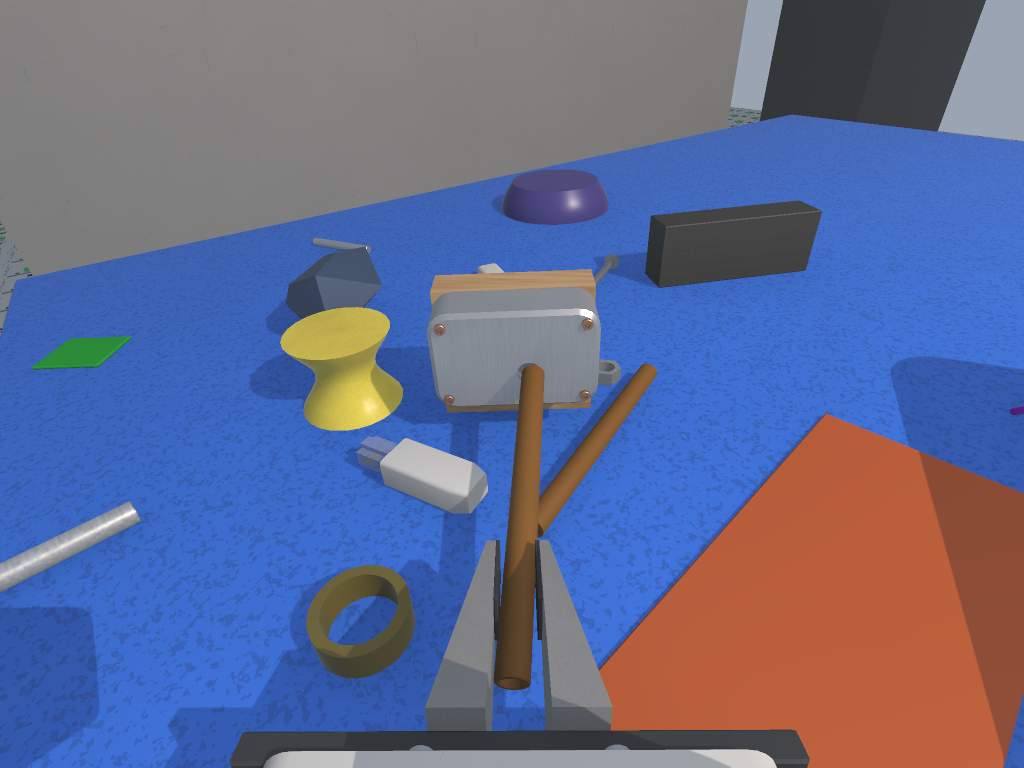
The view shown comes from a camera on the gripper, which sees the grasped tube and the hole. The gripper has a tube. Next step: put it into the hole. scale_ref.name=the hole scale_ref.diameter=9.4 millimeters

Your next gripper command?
Tilt the tube's rear end 4° right and 7° towards the camera, pivoting on its tip. Shift the tube 1.5 mm left and 1.4 mm away from the camera. Then push it straight in.
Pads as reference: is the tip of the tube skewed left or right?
right
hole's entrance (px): (529, 372)
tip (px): (533, 373)
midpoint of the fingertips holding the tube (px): (517, 559)
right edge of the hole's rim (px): (540, 372)
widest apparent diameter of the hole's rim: 24 px
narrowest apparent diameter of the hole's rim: 19 px
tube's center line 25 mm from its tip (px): (529, 419)
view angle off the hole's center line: 34°
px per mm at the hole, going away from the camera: 2.1
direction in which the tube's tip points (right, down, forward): [0.07, -0.67, 0.74]
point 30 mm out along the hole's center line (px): (531, 419)
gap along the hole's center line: 2.9 mm
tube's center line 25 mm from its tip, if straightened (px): (535, 412)
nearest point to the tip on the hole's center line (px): (529, 376)
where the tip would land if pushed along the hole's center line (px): (532, 369)
